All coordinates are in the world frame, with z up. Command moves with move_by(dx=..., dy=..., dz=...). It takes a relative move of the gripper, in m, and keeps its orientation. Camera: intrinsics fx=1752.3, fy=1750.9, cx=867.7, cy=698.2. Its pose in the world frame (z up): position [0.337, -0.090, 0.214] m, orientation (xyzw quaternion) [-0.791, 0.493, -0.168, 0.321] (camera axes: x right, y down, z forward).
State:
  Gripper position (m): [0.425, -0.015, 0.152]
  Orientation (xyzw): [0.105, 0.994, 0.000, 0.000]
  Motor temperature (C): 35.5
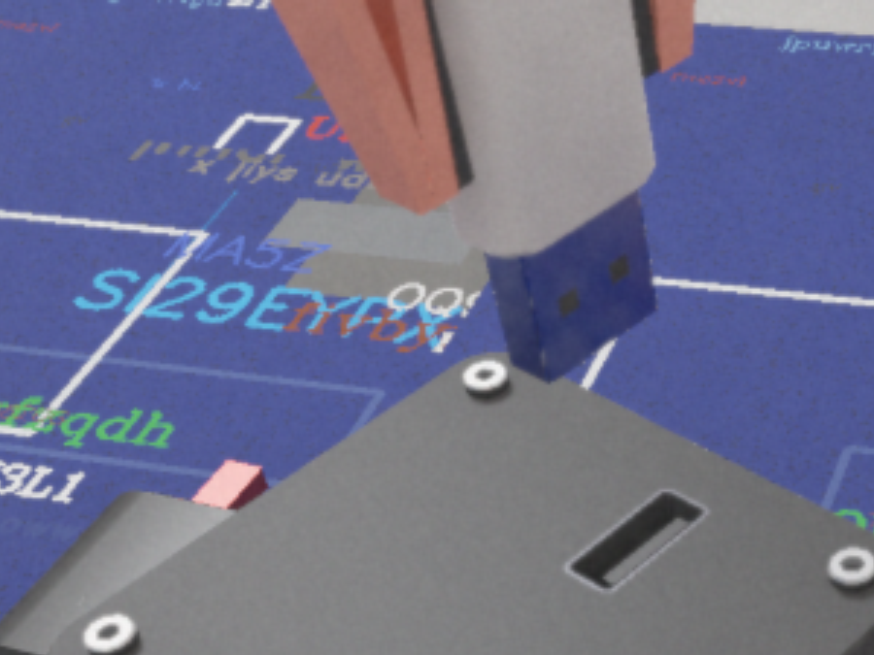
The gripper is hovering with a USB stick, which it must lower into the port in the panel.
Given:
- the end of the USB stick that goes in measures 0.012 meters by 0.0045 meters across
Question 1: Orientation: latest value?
[0.105, 0.994, 0.000, 0.000]
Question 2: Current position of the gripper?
[0.425, -0.015, 0.152]
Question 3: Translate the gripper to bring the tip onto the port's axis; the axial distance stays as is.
move_by(dx=0.001, dy=0.000, dz=0.000)
